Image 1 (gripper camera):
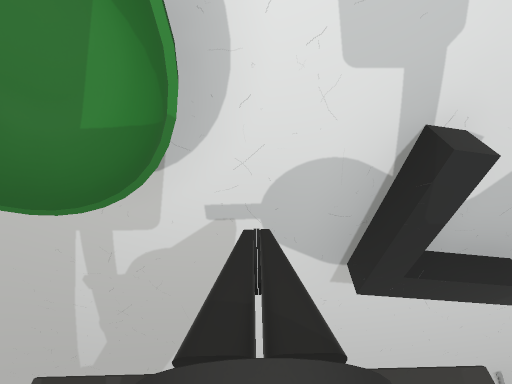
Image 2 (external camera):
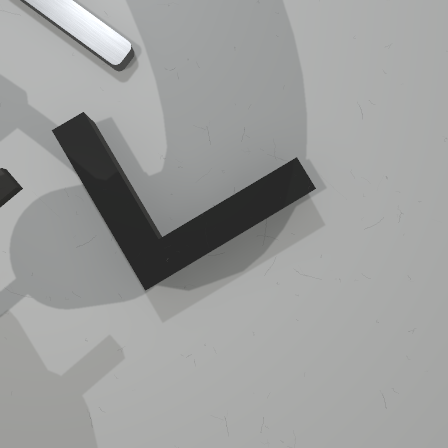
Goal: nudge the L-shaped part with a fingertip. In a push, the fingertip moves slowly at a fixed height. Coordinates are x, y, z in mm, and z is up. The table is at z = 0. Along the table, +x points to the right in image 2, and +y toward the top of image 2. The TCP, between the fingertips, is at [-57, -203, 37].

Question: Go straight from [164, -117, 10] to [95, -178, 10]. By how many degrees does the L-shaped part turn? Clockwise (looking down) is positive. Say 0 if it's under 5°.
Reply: 16
